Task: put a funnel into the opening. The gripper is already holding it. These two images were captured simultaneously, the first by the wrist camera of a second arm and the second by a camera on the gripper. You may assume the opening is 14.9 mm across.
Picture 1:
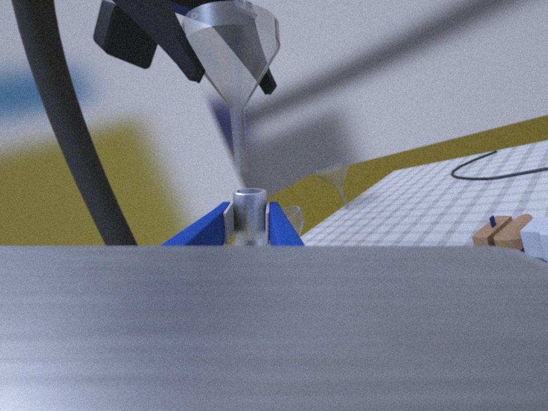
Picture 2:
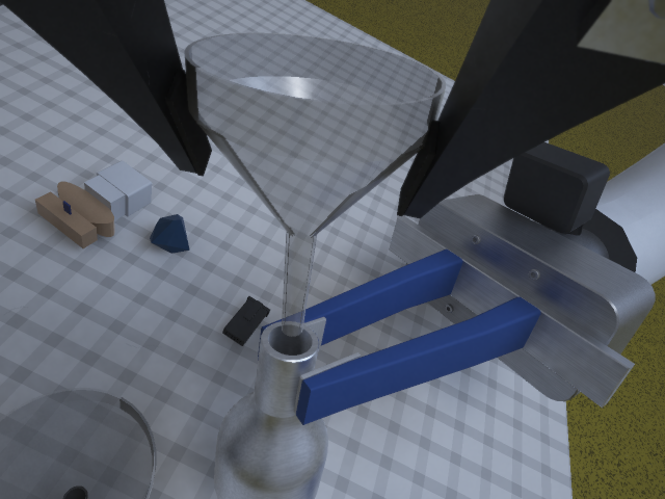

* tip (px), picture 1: (242, 173)
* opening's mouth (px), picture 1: (249, 191)
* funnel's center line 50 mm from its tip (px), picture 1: (235, 84)
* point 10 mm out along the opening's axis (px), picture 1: (249, 173)
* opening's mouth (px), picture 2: (290, 339)
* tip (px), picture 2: (292, 328)
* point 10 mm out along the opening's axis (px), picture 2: (294, 316)
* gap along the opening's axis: 1.00 cm
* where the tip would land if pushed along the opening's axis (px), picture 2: (288, 352)
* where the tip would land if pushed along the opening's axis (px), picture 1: (242, 189)
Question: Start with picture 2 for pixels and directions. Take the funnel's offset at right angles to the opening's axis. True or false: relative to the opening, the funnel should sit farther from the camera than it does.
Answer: True
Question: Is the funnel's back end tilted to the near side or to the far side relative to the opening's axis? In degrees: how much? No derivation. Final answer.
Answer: near side, 6°
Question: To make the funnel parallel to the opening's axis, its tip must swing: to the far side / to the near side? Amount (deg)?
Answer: near side, 6°
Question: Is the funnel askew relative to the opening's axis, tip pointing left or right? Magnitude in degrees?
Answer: right, 3°
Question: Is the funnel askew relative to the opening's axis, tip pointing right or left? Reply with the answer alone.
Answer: right
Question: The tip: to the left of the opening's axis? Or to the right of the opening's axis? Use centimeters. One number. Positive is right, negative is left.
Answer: -0.01
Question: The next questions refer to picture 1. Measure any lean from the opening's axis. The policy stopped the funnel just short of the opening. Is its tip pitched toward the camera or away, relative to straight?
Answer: Its tip is pitched toward the camera.
